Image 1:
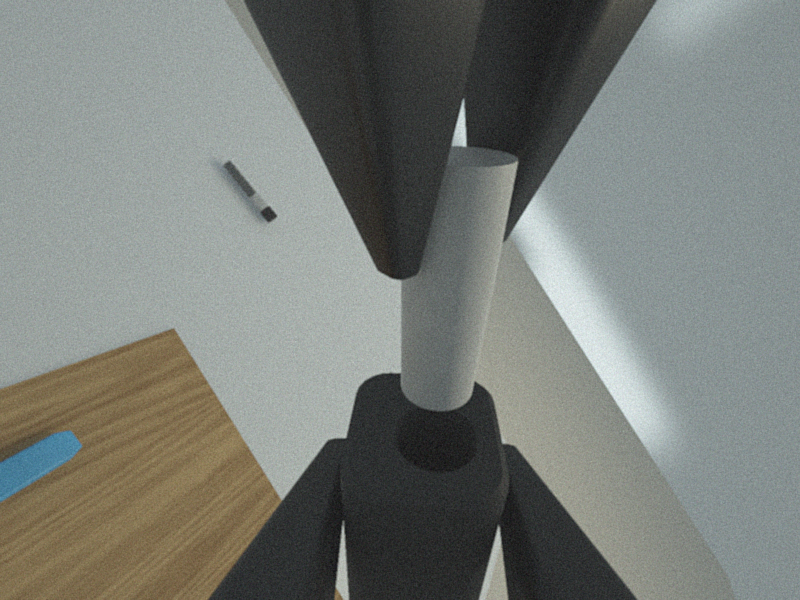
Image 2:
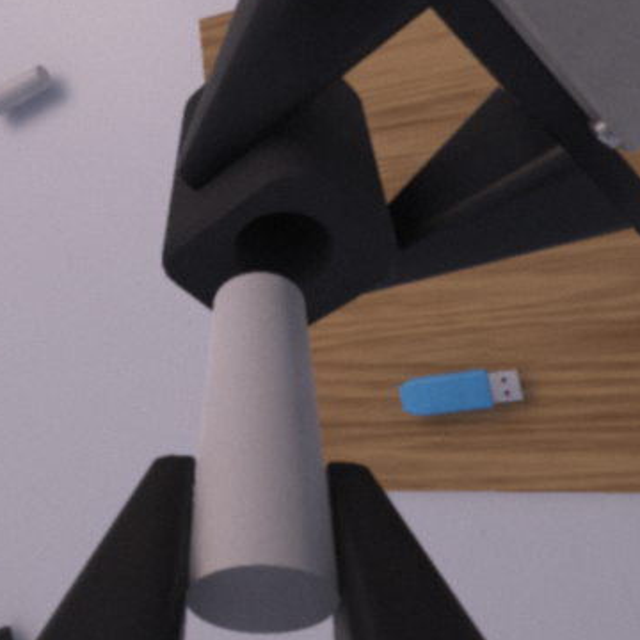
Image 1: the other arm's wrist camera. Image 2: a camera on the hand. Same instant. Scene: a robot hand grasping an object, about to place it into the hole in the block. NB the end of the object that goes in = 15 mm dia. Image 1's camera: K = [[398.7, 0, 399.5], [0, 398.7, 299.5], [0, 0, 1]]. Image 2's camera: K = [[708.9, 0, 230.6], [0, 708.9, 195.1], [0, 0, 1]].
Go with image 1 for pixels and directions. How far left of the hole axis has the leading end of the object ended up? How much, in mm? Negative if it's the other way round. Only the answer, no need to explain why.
+1

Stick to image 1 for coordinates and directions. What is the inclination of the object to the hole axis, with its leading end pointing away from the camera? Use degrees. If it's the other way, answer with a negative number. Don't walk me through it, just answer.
0

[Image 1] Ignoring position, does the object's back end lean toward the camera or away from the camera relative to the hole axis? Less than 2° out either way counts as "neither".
neither

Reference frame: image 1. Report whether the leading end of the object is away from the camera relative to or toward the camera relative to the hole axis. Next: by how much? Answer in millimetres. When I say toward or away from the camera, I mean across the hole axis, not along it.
5 mm away

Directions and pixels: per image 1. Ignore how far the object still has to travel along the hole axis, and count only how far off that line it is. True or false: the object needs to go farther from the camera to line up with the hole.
False
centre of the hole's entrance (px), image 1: (436, 436)
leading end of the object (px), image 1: (436, 384)
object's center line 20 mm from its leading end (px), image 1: (445, 292)
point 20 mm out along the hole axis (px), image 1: (445, 350)
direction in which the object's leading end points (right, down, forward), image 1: [-0.03, 0.87, 0.50]
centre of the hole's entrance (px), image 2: (283, 251)
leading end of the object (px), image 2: (259, 305)
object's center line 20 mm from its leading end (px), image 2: (260, 420)
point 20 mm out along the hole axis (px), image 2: (288, 351)
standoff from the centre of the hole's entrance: 8 mm
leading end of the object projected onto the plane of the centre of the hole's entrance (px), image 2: (258, 270)
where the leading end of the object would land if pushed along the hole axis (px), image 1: (433, 414)
